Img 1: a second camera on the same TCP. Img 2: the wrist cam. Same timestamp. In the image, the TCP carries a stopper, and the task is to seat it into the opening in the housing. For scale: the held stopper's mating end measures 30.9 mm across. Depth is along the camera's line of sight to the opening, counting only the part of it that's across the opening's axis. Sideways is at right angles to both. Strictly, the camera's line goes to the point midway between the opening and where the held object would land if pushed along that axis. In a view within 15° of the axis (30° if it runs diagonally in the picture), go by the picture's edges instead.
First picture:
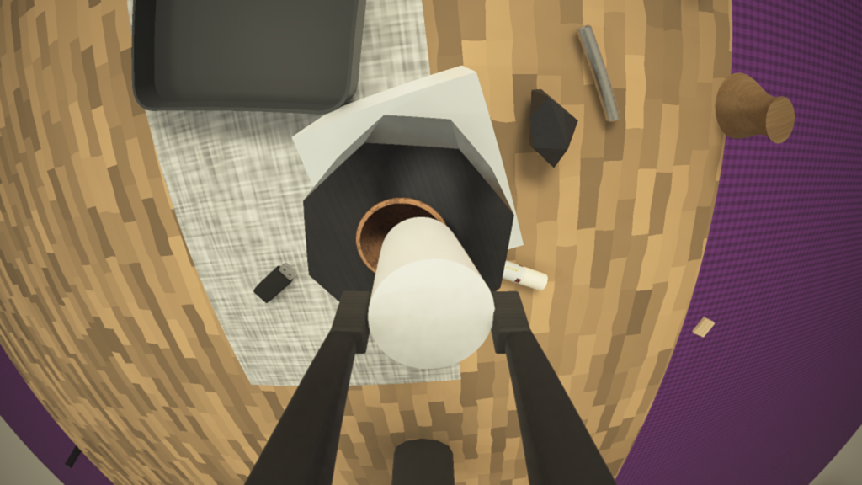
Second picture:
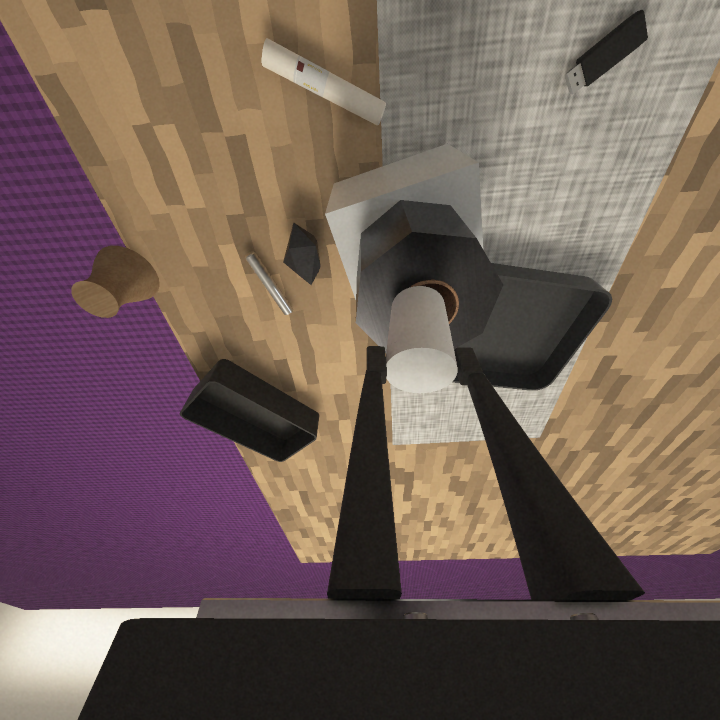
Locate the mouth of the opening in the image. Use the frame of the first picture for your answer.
(402, 243)
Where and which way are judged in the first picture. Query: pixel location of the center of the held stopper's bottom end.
(420, 255)
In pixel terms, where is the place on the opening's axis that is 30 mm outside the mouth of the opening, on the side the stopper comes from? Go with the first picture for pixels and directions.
(396, 289)
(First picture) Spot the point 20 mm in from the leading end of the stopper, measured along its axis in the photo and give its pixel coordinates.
(424, 277)
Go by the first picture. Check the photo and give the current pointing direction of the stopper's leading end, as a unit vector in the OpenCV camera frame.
[-0.09, -0.31, 0.95]
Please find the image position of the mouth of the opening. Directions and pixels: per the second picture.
(427, 309)
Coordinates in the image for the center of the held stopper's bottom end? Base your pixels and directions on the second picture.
(417, 307)
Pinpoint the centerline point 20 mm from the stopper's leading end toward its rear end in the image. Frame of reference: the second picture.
(418, 333)
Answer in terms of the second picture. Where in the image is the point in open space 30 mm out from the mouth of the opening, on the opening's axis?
(437, 341)
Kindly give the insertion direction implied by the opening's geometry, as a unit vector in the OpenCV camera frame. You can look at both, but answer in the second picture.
[0.00, -0.65, 0.76]
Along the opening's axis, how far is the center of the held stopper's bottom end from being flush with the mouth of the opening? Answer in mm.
3.8 mm
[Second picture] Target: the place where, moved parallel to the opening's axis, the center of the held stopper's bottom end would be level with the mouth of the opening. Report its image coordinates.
(416, 304)
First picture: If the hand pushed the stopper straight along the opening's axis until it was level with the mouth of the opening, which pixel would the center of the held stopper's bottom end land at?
(420, 250)
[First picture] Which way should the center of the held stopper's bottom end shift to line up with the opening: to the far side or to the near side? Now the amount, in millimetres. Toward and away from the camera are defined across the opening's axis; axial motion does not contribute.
Near side, 2.3 mm
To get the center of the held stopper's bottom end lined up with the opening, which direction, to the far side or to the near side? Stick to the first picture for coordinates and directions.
Near side
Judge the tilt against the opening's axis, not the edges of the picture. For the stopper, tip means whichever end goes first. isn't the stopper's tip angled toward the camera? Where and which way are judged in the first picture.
no
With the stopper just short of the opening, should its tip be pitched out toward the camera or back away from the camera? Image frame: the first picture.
Out toward the camera
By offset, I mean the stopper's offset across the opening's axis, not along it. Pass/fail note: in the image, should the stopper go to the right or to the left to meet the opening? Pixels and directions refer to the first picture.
To the left
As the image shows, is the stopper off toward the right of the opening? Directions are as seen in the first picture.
Yes
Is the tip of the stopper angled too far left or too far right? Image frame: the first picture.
Too far left
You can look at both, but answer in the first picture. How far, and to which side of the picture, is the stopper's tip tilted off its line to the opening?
4° to the left
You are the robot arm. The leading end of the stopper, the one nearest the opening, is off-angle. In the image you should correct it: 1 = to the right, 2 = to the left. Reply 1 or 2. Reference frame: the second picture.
2
